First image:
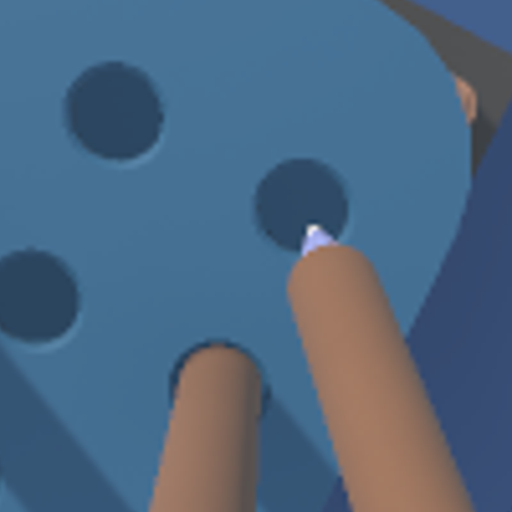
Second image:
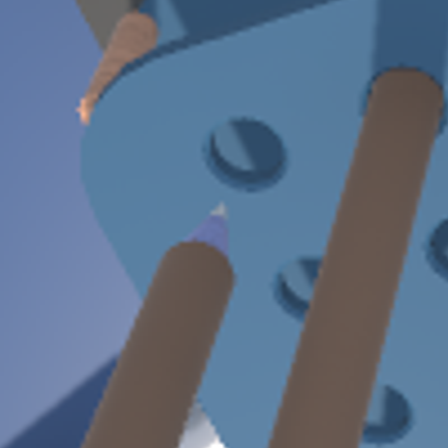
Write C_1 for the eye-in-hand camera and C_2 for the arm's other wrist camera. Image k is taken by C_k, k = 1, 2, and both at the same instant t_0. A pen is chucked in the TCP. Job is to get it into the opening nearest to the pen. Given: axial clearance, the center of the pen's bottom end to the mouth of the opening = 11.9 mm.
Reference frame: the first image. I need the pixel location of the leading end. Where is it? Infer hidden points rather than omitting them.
(313, 229)
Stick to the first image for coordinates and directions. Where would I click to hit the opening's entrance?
(304, 211)
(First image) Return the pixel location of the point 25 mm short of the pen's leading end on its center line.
(344, 316)
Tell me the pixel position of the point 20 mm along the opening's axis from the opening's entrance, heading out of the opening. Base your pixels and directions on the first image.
(306, 232)
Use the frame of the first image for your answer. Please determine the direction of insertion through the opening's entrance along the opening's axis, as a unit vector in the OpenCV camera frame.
[-0.15, -0.31, 0.94]
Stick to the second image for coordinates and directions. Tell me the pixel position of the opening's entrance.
(245, 154)
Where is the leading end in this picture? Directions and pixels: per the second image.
(222, 207)
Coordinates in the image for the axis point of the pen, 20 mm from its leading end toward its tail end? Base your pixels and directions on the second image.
(191, 287)
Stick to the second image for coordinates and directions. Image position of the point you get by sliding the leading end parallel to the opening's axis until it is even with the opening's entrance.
(244, 147)
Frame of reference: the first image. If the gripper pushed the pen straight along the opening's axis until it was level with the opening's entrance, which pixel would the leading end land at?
(311, 216)
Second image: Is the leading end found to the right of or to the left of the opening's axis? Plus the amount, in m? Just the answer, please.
Left, 0.0004 m
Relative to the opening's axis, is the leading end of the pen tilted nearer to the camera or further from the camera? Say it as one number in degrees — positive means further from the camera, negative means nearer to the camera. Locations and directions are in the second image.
12
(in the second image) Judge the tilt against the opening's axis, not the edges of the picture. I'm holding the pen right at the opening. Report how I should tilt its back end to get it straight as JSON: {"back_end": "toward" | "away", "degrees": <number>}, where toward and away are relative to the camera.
{"back_end": "away", "degrees": 12}
